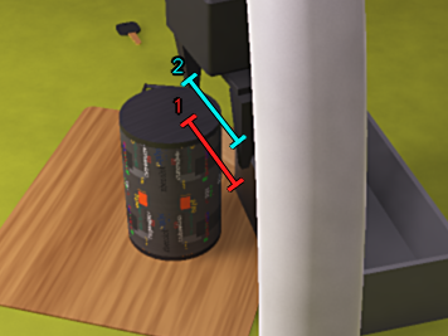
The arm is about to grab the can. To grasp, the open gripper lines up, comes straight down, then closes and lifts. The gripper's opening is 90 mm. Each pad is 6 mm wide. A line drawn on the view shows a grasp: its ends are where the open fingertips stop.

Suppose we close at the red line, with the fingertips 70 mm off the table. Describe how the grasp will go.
It slips out as the fingers close.
